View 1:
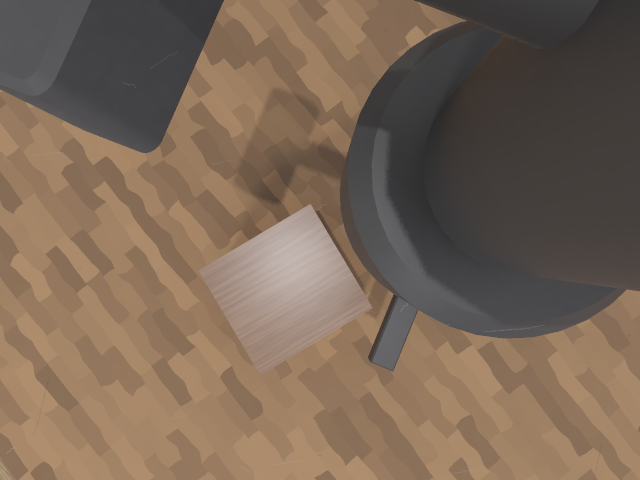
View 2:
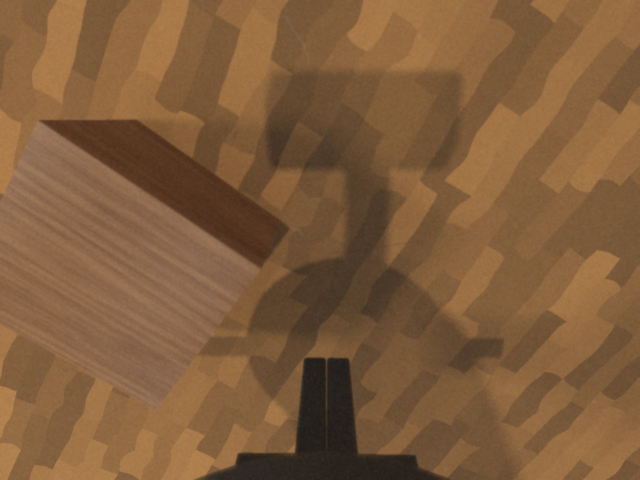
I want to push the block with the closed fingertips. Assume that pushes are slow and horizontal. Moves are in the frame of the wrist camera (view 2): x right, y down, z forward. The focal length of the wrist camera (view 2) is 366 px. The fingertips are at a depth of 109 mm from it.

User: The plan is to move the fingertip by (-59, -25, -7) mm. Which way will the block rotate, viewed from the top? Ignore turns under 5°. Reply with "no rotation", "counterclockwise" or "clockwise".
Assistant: clockwise

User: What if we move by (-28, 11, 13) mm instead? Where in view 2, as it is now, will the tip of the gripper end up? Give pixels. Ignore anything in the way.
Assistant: (241, 408)

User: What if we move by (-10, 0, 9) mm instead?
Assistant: (295, 378)

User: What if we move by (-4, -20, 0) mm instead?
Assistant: (314, 323)
